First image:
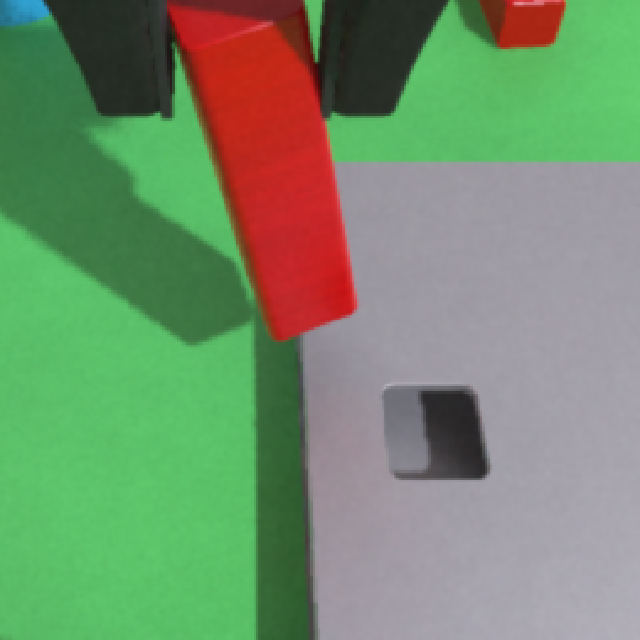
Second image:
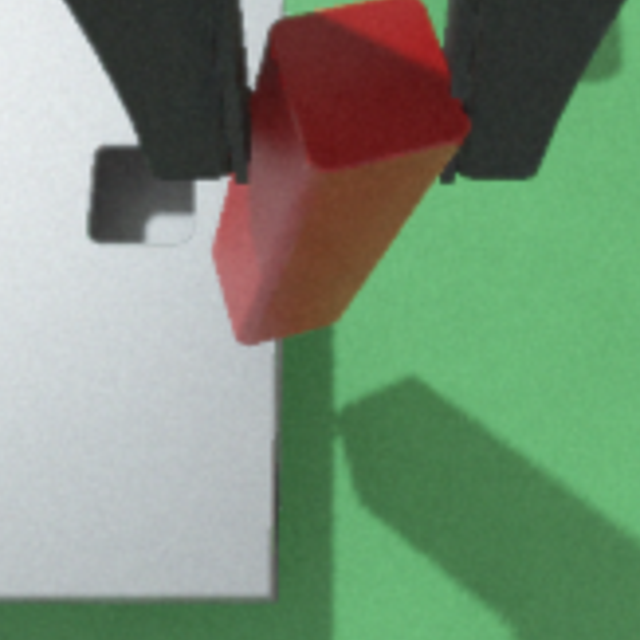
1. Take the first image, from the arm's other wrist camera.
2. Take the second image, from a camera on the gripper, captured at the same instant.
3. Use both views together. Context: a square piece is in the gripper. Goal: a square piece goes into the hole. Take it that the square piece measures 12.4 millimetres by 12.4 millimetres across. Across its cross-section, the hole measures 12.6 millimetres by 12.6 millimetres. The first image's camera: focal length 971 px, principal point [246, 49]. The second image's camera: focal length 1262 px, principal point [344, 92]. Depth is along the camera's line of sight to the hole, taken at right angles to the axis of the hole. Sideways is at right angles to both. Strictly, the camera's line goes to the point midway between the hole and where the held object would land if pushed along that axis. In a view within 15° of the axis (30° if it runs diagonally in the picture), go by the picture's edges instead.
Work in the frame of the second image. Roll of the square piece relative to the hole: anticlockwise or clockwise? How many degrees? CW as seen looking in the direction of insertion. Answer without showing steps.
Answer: Anticlockwise, 17°

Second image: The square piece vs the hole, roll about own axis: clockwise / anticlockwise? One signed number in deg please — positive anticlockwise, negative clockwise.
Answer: +17

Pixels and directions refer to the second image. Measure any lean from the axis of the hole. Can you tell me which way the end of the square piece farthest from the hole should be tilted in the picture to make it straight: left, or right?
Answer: Left

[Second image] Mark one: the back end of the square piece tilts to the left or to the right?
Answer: right

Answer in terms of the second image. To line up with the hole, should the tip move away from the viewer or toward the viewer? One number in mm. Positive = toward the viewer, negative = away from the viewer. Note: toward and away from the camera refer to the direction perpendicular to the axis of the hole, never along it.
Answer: -19

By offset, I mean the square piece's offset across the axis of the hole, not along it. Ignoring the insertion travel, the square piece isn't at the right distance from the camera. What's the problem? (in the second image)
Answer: It's too close to the camera.

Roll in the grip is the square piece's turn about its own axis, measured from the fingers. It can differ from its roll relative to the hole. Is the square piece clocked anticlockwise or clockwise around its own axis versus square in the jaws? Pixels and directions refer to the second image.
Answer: Anticlockwise

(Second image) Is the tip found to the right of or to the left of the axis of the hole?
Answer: Right

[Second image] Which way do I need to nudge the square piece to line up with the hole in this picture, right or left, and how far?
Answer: Left, 11 mm
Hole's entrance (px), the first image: [434, 429]
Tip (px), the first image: [301, 290]
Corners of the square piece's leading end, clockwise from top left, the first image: [244, 269], [328, 238], [362, 311], [272, 345]
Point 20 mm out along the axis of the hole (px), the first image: [456, 350]
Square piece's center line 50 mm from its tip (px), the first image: [234, 15]
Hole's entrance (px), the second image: [142, 192]
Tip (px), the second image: [276, 281]
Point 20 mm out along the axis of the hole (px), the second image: [115, 131]
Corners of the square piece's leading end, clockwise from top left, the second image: [207, 242], [314, 216], [346, 320], [237, 350]
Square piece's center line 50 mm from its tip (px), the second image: [360, 96]
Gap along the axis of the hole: 11 mm
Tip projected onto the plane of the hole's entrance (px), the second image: [281, 306]
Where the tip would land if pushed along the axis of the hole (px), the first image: [298, 333]

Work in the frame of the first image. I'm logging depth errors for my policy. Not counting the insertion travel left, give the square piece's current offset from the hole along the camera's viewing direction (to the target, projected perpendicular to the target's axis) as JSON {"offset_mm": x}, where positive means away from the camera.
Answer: {"offset_mm": 10}

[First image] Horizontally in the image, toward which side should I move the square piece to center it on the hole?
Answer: The right.

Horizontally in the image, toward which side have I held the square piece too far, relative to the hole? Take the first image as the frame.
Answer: The left.

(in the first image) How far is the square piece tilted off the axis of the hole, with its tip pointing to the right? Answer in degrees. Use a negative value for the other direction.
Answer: +9

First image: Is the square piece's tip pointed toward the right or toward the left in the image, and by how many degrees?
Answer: Toward the right, 9°
